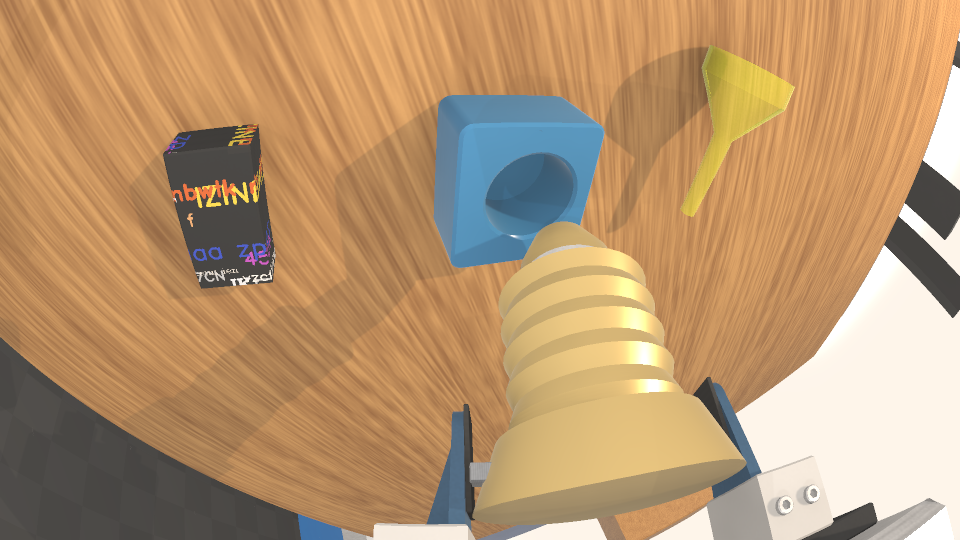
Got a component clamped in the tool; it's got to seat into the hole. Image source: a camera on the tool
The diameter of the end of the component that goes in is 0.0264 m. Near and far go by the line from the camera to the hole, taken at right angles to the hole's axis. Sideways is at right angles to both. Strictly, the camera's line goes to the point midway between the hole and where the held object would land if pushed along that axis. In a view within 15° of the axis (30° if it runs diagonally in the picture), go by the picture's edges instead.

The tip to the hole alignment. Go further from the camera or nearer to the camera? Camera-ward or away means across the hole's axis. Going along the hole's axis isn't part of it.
nearer
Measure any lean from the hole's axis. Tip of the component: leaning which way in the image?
Right
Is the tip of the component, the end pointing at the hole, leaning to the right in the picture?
Yes
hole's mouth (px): (532, 198)
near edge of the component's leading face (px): (548, 224)
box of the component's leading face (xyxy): [533, 221, 585, 259]
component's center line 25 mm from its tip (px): (575, 308)
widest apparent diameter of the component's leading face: 53 px
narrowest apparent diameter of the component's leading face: 37 px
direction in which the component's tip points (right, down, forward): [-0.04, -0.75, 0.66]
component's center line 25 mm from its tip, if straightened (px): (600, 298)
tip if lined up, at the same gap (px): (543, 214)
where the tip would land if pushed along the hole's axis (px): (548, 225)
